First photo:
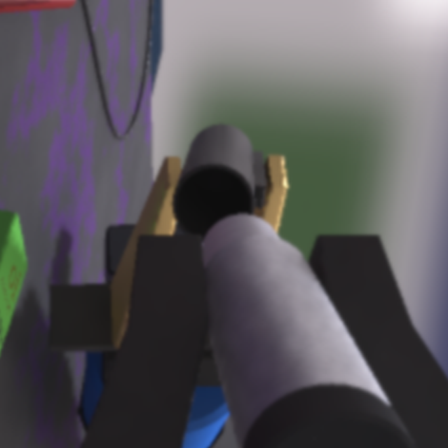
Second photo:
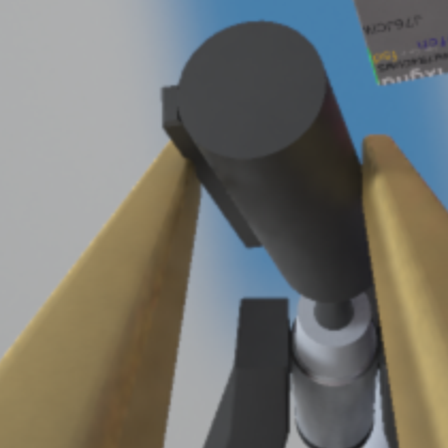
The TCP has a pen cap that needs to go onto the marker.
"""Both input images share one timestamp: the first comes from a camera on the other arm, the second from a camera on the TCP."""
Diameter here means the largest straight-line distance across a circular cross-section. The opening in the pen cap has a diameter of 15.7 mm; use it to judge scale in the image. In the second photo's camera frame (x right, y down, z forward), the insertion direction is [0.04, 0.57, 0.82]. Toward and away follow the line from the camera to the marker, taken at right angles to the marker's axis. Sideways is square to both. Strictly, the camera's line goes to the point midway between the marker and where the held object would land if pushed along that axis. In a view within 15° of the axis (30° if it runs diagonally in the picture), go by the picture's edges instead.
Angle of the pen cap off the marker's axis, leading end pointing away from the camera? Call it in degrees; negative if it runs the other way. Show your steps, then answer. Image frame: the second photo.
Leading end at (332, 248)
50 mm back along its center line: (264, 114)
If it were straight, that would be at (330, 77)
The difference has a component of 33.2 px closer to the camera
At about 7.13 px/mm, that's 33.2 / 7.13 = 4.7 mm
Its rear end leans asin(4.7 / 50) = 5° that way, so its leading end points farther from the camera
Answer: 5
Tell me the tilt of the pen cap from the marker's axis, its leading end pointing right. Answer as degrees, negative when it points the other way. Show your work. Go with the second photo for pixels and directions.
Leading end at (332, 248)
50 mm back along its center line: (264, 114)
If it were straight, that would be at (330, 77)
The difference has a component of 66.2 px left
At about 8.3 px/mm, that's 66.2 / 8.3 = 8.0 mm
Its rear end leans asin(8.0 / 50) = 9° that way, so its leading end points right
Answer: 9
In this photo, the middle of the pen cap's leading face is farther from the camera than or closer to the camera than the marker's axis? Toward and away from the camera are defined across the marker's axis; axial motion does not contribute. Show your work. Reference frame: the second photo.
Leading end at (332, 248), marker at (333, 290)
Gap along the axis ≈ 27.6 mm
Pushed straight on, it lands at (333, 313)
Its miss has a component of 23.6 px closer to the camera
Scale that way ≈ 5.48 px/mm
Offset = 23.6 / 5.48 = 4.3 mm
Answer: Closer
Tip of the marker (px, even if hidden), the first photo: (232, 231)
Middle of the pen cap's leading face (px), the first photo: (213, 205)
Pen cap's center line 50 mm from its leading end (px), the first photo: (219, 161)
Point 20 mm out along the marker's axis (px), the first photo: (217, 196)
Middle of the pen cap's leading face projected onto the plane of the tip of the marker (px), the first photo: (231, 253)
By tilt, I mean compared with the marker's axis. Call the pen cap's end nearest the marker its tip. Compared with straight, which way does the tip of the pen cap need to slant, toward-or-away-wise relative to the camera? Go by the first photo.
Away from the camera
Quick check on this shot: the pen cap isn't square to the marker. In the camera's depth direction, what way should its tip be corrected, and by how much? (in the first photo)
Away from the camera, 9°
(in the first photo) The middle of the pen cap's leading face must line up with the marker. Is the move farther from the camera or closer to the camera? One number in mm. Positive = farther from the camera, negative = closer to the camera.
-4.0
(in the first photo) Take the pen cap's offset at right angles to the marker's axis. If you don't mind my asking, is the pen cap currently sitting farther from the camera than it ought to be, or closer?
farther
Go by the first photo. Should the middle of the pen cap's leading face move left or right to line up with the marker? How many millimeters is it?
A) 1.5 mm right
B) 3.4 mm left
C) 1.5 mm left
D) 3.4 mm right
A
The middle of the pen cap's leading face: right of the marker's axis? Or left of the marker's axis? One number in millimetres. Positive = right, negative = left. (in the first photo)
-1.5
